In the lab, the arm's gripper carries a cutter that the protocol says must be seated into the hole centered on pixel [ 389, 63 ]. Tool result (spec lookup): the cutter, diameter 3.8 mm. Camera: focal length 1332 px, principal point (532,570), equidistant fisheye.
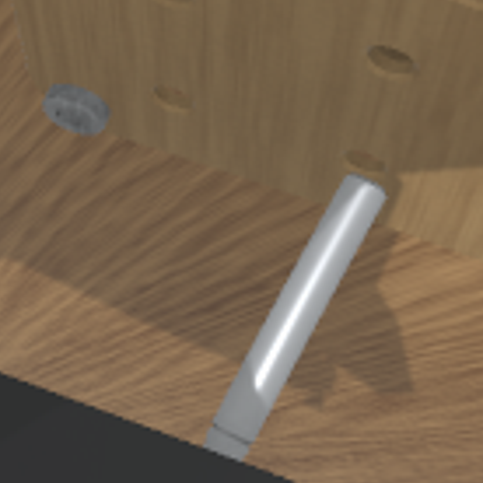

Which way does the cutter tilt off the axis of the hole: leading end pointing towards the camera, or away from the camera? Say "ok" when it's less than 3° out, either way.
Towards
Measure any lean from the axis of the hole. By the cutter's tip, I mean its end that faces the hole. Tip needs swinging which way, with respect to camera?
Away from the camera.
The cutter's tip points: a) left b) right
b
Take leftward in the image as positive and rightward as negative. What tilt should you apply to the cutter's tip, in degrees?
8°
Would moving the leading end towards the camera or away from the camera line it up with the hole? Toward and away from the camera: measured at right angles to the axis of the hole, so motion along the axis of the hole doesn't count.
Towards
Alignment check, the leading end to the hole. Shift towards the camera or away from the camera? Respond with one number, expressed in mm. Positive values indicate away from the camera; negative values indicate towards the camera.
-7.1
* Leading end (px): (368,182)
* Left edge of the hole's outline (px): (366,54)
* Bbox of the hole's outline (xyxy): [365, 48, 413, 78]
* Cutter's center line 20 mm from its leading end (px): (249,399)
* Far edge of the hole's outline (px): (385,75)
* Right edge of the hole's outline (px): (413,72)
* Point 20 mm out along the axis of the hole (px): (301,285)
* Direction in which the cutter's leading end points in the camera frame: [0.47, -0.88, -0.03]
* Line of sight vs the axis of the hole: 60°
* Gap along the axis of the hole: 6.9 mm
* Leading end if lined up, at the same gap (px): (359,136)
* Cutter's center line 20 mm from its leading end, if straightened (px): (284,405)
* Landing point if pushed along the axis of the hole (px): (396,112)
